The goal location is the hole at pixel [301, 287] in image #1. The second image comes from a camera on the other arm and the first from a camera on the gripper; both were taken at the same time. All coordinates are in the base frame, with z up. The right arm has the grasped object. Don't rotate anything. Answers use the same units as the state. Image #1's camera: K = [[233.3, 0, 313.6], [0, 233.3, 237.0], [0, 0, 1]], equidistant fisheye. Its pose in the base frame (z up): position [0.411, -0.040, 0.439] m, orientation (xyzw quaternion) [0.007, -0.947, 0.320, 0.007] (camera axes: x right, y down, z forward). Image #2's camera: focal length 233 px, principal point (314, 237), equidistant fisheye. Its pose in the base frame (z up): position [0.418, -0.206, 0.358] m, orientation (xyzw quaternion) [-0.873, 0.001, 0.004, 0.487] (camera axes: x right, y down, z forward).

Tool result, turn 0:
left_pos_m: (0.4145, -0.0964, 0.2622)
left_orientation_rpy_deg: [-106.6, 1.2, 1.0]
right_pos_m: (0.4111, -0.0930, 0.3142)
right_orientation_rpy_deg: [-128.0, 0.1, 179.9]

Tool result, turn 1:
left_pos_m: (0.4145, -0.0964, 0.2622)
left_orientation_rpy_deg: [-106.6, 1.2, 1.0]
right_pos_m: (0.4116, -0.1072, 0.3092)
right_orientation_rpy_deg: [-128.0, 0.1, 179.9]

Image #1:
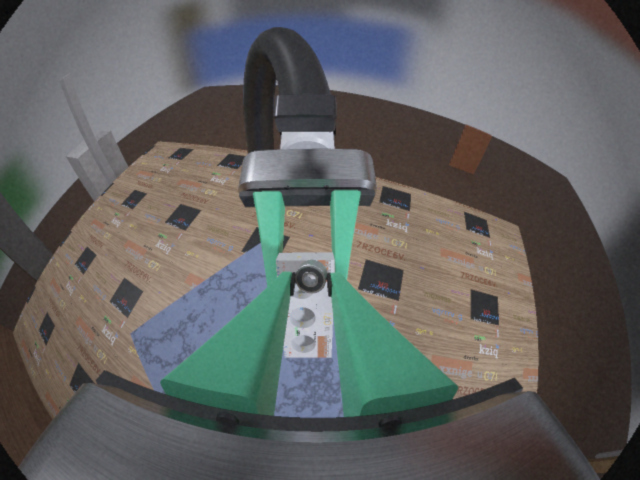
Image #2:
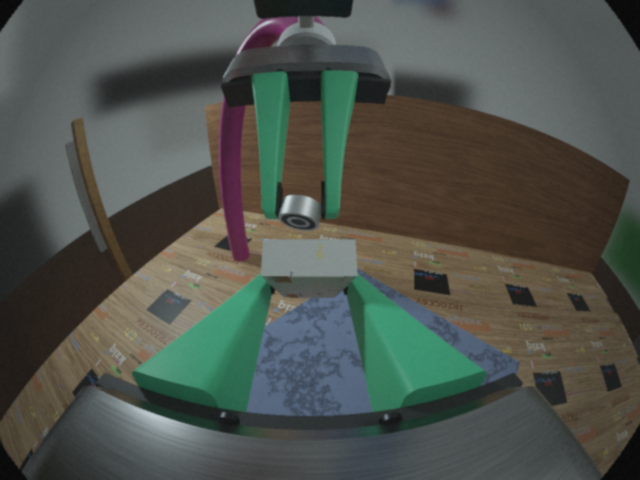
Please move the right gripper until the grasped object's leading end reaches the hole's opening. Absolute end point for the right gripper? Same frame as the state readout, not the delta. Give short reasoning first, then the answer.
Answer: Now at (0.4116, -0.1072, 0.3092)
Move by (0.0078, 0.0011, -0.0181)
x: 0.4116 + 0.0078 = 0.4194
y: -0.1072 + 0.0011 = -0.1061
z: 0.3092 - 0.0181 = 0.2911
Final answer: (0.4194, -0.1061, 0.2911)
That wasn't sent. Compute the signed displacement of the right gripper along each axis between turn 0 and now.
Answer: (0.0005, -0.0142, -0.0050)
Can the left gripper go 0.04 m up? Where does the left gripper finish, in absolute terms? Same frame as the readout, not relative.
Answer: (0.4145, -0.0964, 0.3022)
